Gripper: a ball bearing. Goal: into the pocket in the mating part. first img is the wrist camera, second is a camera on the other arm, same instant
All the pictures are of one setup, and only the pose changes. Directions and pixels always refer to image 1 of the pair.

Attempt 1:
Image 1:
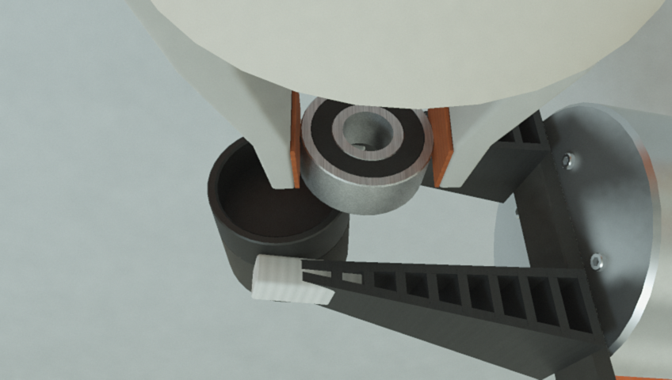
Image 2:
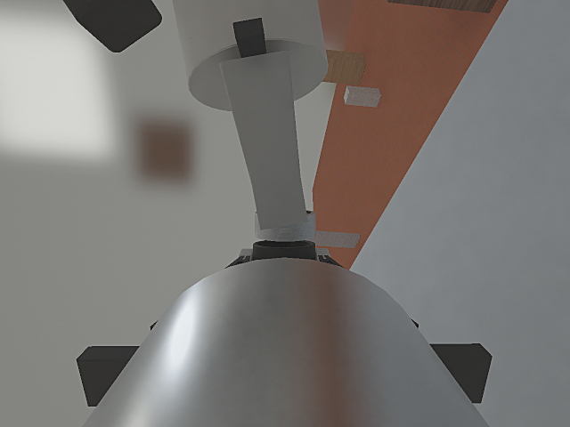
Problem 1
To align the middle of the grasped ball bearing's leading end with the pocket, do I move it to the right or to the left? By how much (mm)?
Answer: 21.3 mm left
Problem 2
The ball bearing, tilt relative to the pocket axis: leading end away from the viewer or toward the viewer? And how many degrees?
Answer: 0°
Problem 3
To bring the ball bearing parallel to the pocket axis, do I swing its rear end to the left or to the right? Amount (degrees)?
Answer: 5° left
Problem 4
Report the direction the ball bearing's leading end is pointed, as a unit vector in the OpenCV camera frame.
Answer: [-0.09, 0.56, 0.82]

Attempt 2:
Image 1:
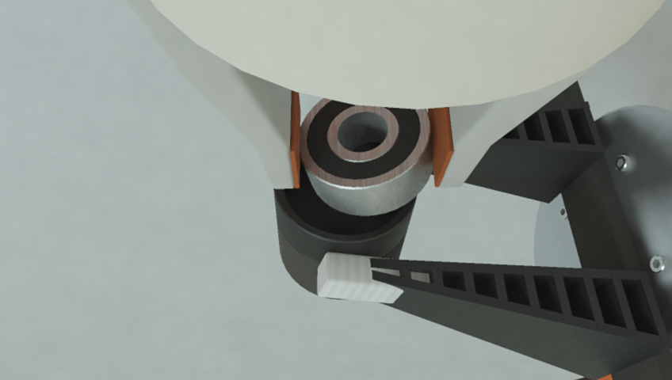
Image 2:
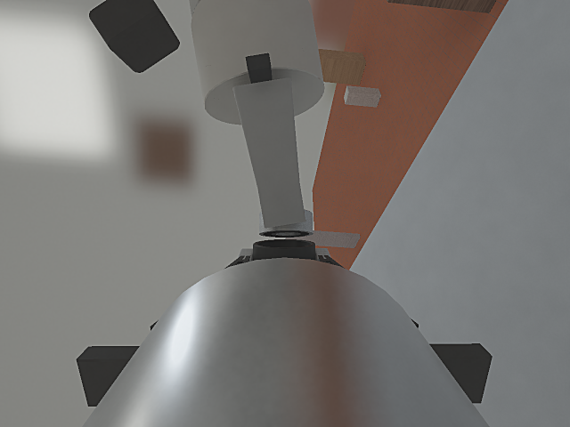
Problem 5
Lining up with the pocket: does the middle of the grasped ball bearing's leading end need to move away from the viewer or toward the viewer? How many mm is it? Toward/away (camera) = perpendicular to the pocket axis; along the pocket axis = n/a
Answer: 1.9 mm toward
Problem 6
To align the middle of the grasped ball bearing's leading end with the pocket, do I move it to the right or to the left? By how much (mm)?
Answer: 5.7 mm left
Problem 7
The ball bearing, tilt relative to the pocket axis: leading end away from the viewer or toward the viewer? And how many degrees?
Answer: 2° away
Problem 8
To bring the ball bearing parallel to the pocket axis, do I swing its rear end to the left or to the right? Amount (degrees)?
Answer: 14° right
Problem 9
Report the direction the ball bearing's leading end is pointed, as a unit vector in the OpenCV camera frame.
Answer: [0.20, 0.53, 0.82]

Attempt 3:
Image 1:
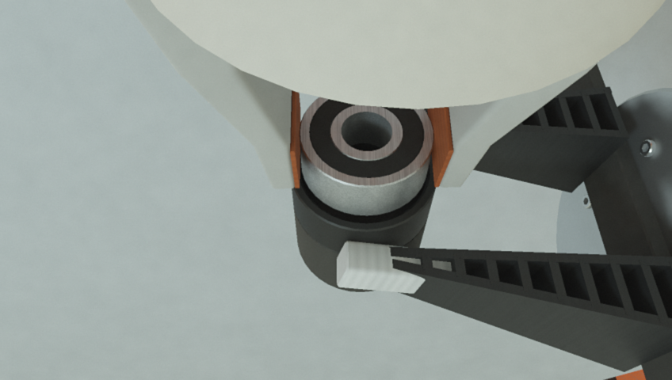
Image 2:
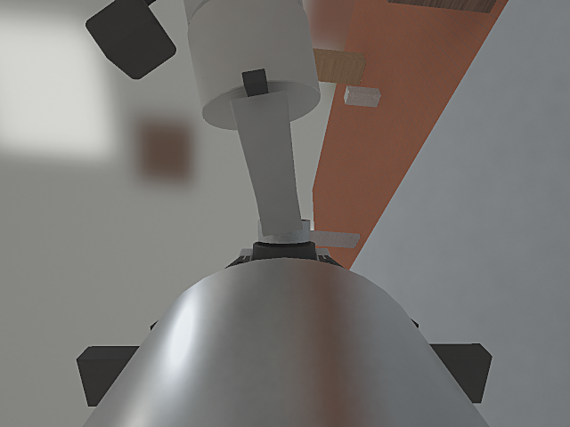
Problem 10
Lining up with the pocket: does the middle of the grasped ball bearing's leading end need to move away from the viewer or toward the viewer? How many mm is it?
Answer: 0.0 mm
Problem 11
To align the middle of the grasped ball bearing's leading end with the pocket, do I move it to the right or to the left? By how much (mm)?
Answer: 0.0 mm
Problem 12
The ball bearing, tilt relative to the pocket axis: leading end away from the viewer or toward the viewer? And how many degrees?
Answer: 0°
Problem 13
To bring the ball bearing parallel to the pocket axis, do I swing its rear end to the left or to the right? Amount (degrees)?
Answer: 0°
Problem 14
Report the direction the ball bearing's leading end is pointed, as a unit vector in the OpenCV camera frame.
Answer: [-0.01, 0.56, 0.83]

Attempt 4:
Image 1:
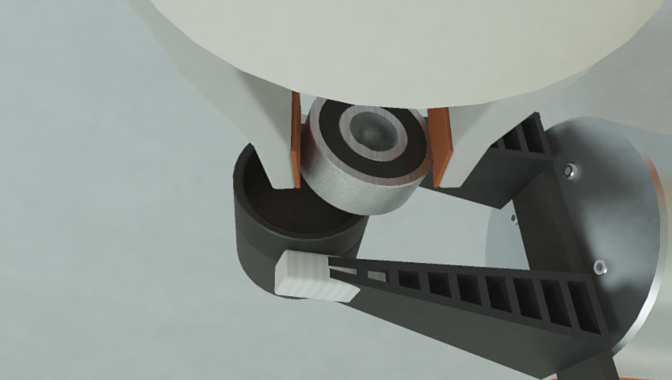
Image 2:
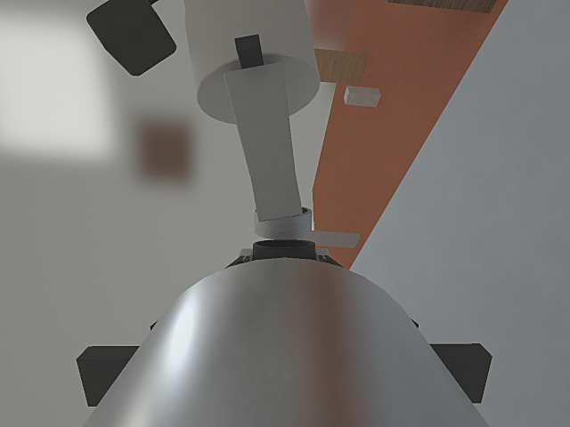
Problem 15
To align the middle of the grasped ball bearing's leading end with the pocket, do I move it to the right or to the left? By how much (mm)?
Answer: 12.4 mm left
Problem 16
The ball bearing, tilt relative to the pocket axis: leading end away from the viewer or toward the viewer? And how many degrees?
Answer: 2° toward
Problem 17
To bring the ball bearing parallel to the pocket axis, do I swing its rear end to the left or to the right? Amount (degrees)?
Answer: 10° left
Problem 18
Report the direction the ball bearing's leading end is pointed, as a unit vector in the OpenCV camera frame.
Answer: [-0.29, 0.55, 0.78]

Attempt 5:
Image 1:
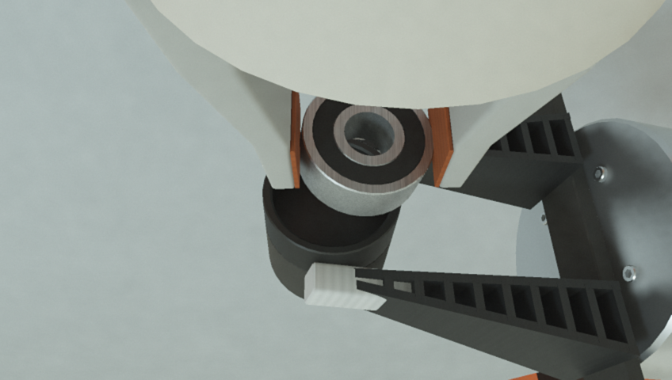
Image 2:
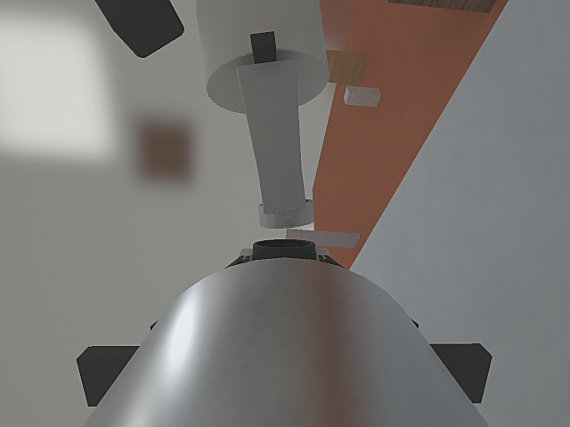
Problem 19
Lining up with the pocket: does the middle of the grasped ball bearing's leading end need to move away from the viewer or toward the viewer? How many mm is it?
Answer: 2.6 mm toward
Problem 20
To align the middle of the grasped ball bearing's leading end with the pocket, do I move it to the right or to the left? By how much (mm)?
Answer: 6.0 mm left
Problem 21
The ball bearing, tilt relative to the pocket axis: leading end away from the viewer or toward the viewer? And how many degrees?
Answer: 4° away
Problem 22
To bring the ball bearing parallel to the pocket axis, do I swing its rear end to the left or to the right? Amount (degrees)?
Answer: 6° left
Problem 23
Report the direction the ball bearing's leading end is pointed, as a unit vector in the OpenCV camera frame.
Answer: [-0.15, 0.44, 0.88]

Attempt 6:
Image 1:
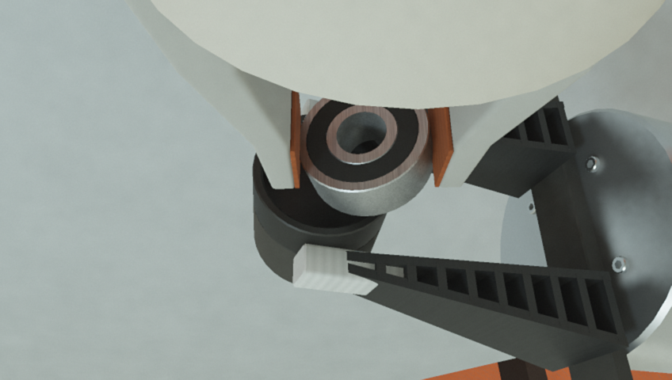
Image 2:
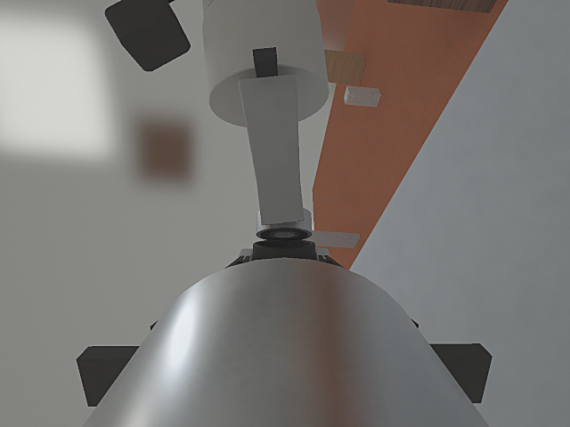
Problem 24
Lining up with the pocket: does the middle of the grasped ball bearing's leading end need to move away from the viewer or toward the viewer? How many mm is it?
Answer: 2.4 mm toward
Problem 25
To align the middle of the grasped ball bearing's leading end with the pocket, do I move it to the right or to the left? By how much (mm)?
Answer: 10.7 mm left
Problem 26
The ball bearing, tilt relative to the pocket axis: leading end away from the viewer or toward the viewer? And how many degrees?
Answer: 5° away
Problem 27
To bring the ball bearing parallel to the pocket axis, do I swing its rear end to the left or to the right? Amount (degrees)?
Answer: 20° right
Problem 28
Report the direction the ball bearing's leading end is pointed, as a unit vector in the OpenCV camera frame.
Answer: [0.25, 0.48, 0.84]
